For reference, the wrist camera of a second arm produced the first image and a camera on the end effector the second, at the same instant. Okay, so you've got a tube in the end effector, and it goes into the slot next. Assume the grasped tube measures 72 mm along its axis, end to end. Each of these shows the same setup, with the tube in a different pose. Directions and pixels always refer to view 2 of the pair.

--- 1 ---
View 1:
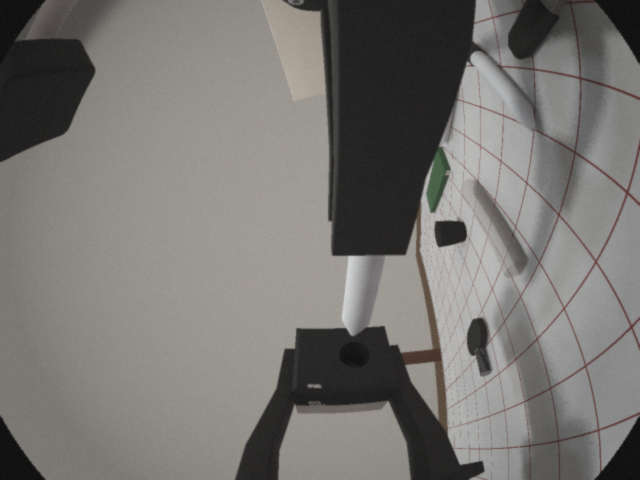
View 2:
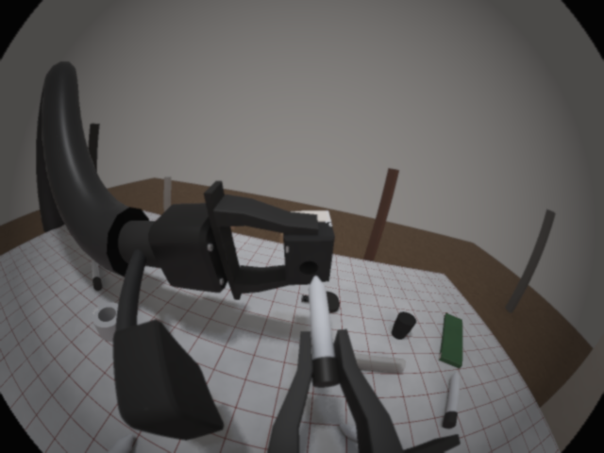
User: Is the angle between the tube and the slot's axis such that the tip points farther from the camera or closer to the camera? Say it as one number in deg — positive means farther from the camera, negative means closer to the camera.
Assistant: 0
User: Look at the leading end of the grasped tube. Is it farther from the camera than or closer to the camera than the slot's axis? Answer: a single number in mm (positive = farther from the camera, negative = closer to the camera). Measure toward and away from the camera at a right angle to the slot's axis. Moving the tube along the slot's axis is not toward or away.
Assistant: -1.0
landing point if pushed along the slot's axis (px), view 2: [314, 266]

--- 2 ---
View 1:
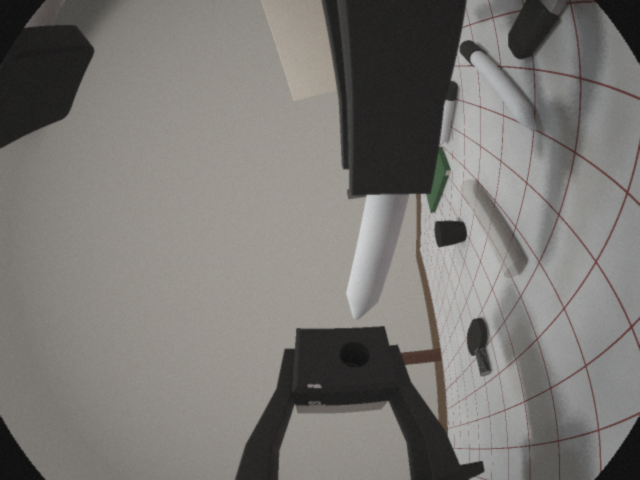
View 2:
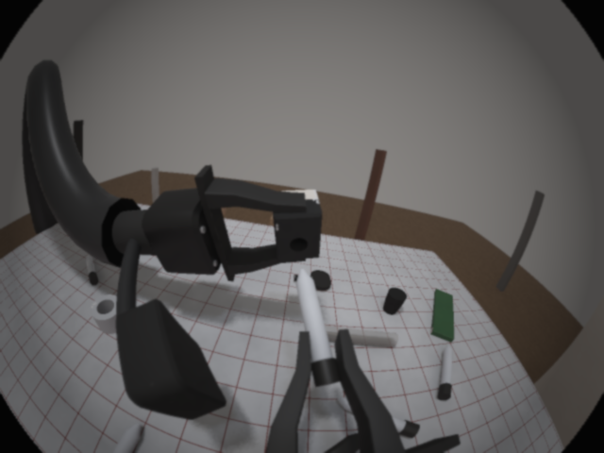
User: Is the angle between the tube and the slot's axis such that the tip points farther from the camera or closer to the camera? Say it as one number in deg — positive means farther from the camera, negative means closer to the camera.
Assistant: -7
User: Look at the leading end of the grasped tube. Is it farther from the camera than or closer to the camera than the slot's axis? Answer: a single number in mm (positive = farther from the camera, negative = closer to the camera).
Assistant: -2.6
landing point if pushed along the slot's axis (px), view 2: [298, 242]

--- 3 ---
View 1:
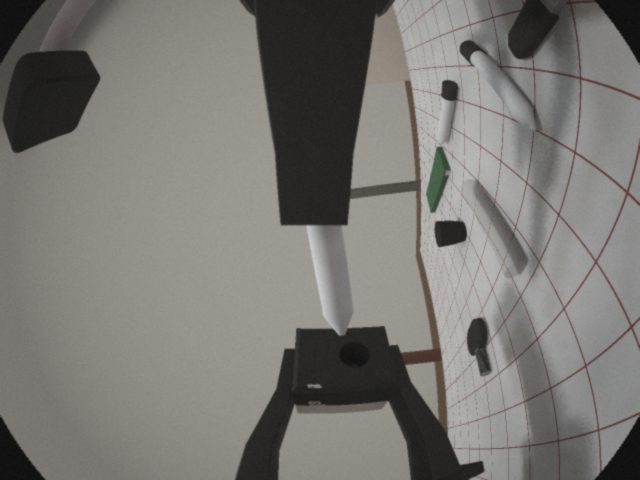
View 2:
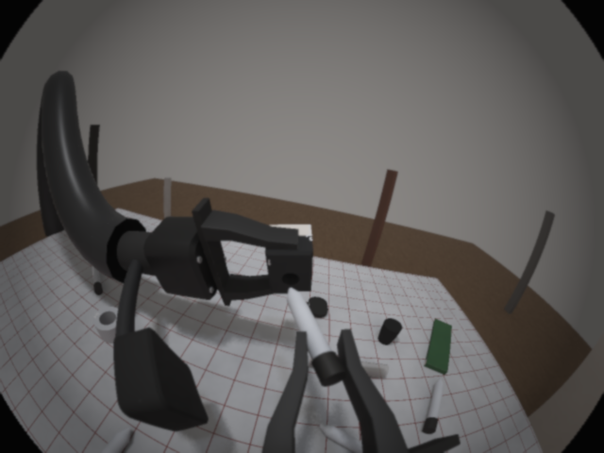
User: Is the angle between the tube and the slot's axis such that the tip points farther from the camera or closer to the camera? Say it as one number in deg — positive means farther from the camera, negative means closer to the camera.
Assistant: 11
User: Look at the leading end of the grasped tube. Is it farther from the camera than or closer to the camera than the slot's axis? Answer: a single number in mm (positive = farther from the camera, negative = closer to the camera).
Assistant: -6.8
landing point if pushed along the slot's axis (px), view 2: [290, 272]

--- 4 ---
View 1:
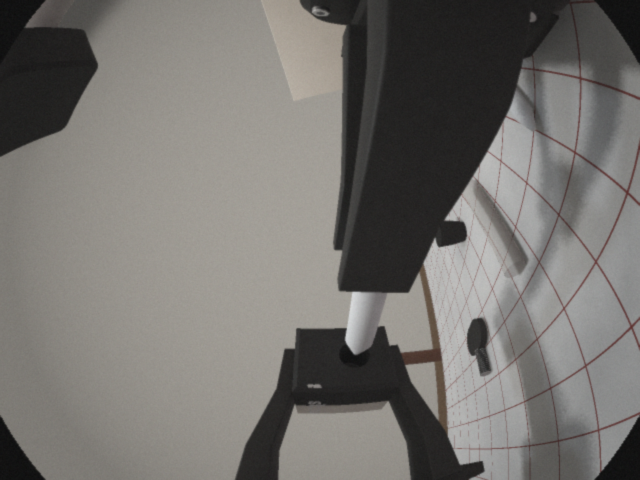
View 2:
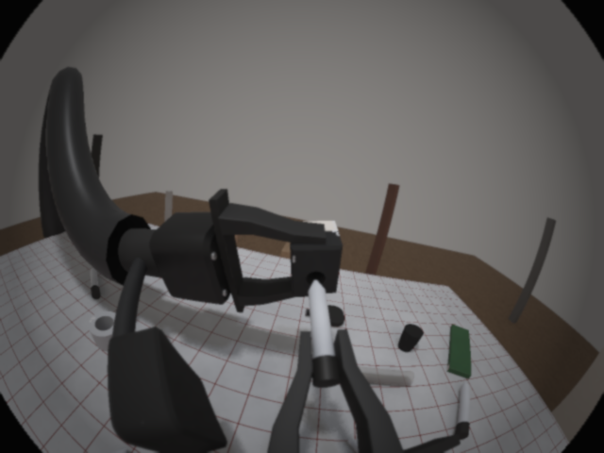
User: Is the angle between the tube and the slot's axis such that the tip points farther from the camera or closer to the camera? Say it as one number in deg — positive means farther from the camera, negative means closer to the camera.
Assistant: 0
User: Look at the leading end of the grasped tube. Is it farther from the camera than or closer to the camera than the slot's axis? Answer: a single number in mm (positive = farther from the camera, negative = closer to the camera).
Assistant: 0.3
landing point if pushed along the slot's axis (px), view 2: [315, 279]

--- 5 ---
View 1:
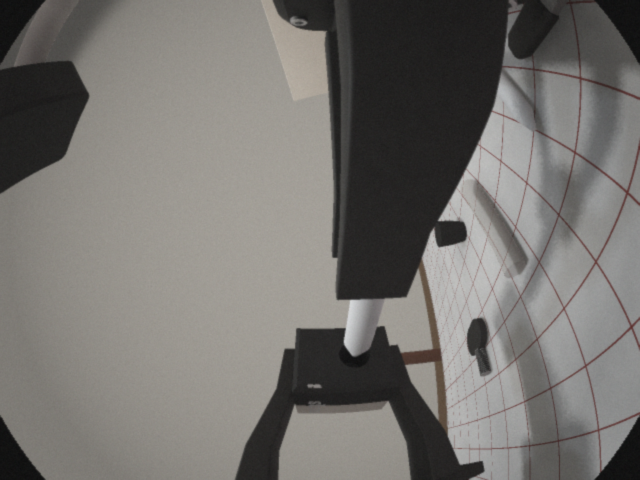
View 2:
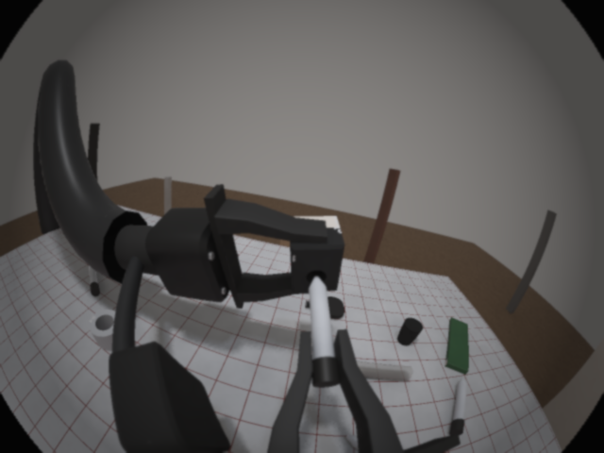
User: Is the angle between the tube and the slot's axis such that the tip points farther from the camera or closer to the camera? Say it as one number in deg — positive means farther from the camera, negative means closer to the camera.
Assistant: 0
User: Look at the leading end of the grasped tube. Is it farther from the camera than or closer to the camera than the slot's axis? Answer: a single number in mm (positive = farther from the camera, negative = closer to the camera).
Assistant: 0.0
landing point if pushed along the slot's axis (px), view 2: [316, 277]
